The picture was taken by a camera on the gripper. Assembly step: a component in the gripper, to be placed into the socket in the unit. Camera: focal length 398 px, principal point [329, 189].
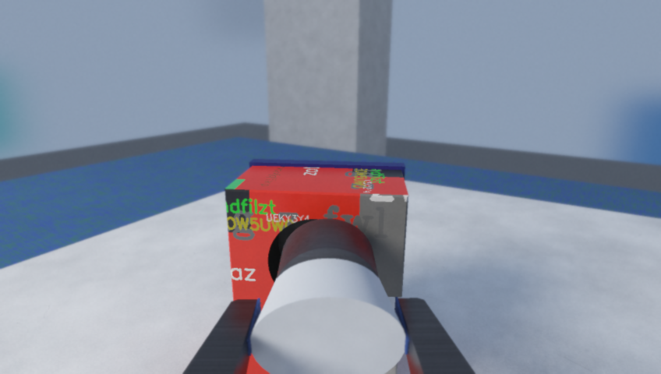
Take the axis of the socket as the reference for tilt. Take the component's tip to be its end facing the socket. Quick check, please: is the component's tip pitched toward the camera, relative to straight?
Yes
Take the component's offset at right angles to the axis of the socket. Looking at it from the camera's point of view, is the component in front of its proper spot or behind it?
front
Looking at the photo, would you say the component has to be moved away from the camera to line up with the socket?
Yes
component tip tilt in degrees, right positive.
-7.2
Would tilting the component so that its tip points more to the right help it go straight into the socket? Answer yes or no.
yes
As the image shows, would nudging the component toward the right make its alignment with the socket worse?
Yes
